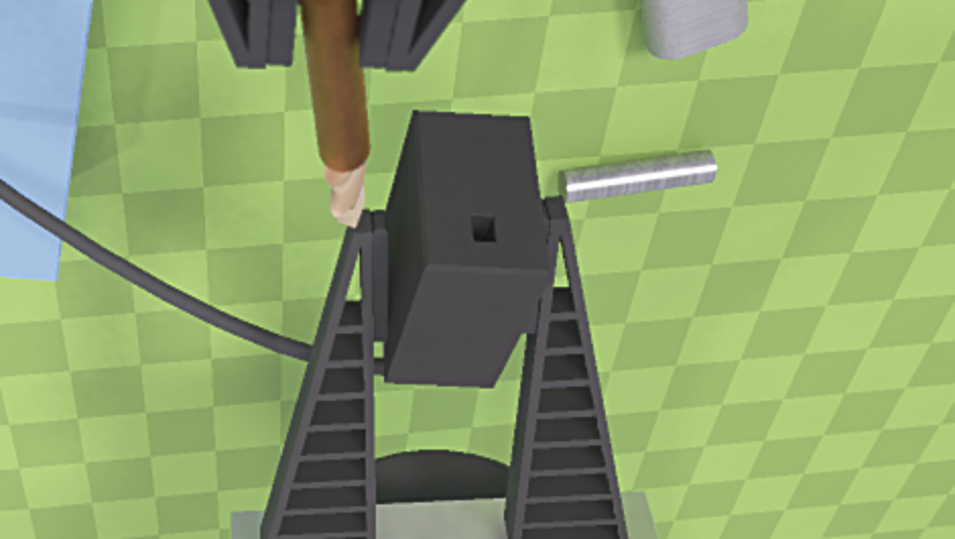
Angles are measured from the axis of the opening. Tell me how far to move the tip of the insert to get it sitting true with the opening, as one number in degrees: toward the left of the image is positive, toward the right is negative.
3°
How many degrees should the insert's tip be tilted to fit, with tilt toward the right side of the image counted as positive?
-3°
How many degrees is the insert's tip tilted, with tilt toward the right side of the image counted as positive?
3°
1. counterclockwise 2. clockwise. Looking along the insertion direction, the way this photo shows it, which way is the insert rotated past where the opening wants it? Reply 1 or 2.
2
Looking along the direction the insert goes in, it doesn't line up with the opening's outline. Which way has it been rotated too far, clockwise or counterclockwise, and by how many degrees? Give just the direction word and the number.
clockwise 20
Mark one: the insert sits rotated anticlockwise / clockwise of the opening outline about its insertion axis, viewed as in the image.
clockwise
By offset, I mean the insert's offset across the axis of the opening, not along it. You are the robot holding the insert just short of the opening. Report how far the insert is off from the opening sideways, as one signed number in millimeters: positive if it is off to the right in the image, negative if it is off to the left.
-19 mm
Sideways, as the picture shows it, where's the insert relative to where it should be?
Too far left
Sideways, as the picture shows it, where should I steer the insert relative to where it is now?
Further right
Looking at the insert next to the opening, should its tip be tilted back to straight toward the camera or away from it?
Its tip should be tilted back toward the camera.
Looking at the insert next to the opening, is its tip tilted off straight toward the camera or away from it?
Its tip is tilted off away from the camera.
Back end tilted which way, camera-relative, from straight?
Toward the camera.
